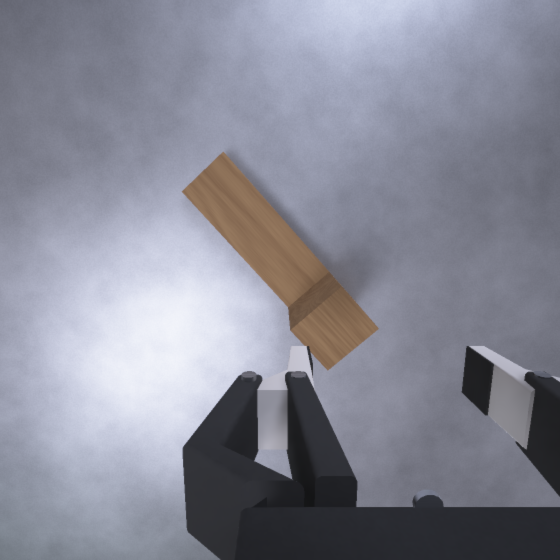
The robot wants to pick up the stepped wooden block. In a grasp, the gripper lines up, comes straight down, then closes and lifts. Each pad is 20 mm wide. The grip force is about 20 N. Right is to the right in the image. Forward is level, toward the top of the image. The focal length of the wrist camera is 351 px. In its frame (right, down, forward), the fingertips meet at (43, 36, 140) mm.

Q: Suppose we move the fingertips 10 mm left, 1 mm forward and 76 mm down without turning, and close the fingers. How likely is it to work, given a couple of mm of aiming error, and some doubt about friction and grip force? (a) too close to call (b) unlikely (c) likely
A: c

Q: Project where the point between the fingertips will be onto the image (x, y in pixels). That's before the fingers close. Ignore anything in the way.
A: (332, 314)

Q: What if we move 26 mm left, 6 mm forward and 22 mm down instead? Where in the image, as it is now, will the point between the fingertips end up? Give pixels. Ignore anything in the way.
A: (316, 336)

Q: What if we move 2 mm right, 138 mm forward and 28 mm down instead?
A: (390, 21)

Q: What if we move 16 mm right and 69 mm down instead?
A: (377, 318)

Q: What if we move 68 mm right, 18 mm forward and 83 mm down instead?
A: (457, 283)
